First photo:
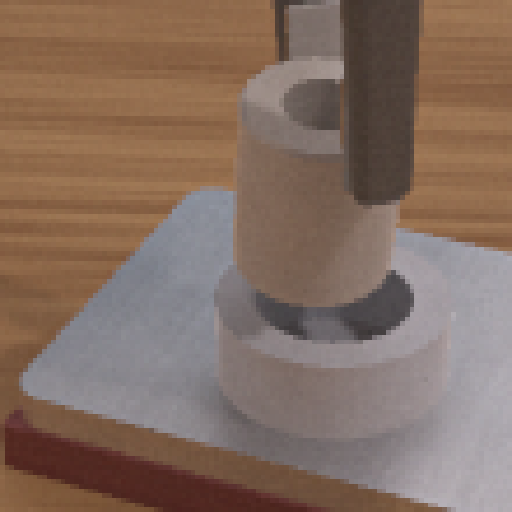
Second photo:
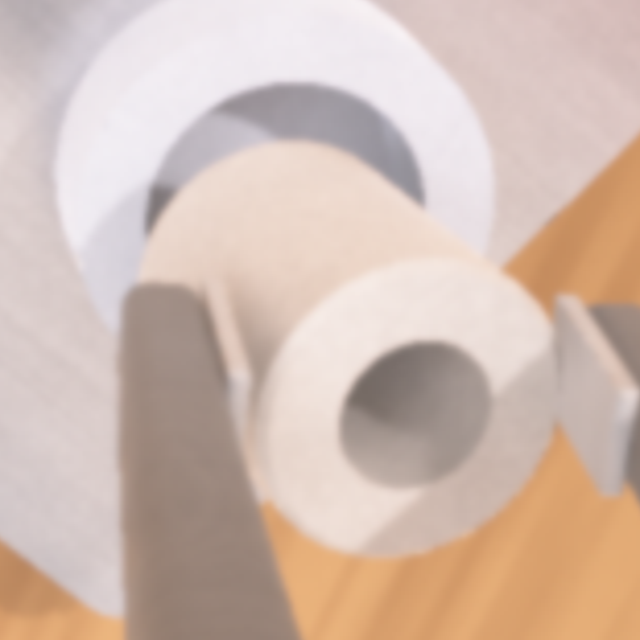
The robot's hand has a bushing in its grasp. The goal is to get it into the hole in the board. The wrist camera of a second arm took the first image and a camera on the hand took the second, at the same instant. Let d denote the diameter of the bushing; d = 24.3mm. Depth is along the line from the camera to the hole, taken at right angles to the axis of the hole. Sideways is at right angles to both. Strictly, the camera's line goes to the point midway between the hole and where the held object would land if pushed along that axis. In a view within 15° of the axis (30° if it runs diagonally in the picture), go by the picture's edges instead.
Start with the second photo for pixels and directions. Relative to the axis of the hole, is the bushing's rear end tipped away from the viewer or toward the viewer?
Away

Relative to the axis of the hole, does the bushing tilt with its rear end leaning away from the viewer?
Yes

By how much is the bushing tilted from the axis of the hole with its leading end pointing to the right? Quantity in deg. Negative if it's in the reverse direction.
-8

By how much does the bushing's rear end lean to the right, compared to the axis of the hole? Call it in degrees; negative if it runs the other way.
8

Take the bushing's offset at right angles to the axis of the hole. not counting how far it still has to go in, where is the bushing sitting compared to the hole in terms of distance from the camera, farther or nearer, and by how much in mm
farther, 1.1 mm

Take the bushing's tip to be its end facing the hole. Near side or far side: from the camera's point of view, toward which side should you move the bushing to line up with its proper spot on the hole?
Near side
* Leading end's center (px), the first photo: (312, 252)
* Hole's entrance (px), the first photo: (334, 297)
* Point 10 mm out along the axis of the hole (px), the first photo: (335, 241)
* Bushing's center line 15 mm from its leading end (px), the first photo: (319, 174)
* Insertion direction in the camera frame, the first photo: [-0.02, 0.79, 0.61]
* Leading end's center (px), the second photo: (274, 276)
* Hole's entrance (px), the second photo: (285, 215)
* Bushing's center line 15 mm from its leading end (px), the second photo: (346, 347)
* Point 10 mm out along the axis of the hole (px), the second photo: (312, 257)
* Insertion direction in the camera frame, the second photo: [-0.05, -0.32, 0.95]
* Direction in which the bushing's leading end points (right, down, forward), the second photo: [-0.21, -0.32, 0.92]
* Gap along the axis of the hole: 7.1 mm
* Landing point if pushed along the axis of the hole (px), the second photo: (256, 246)
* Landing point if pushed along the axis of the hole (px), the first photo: (311, 292)

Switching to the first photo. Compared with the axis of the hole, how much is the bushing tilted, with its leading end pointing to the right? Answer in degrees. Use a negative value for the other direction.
-3

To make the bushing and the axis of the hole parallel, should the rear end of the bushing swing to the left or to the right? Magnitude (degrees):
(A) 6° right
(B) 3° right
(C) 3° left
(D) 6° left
C
